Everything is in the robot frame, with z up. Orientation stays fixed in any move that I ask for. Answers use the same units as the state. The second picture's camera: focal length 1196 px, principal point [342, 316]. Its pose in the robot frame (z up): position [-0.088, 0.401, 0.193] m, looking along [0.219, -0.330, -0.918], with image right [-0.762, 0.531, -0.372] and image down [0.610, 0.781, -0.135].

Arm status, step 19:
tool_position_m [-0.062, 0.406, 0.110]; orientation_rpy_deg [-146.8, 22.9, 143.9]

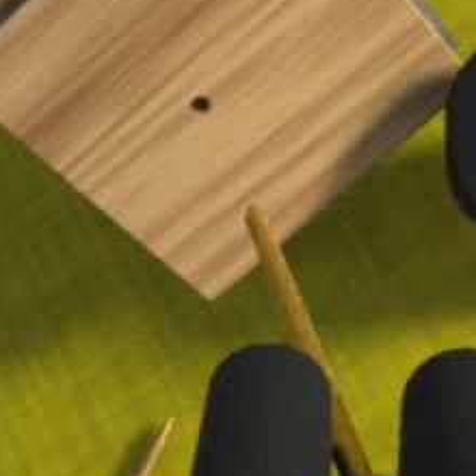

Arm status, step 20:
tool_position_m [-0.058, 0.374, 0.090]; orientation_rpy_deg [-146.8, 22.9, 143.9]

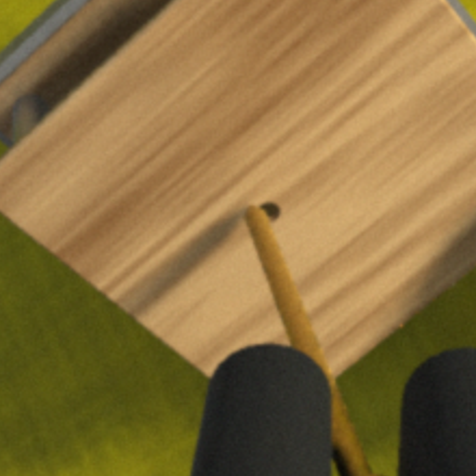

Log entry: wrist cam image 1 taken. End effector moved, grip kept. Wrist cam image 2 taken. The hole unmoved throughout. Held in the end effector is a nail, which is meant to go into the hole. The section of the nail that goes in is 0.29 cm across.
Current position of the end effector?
[-0.058, 0.374, 0.090]
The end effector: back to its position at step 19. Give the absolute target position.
[-0.062, 0.406, 0.110]
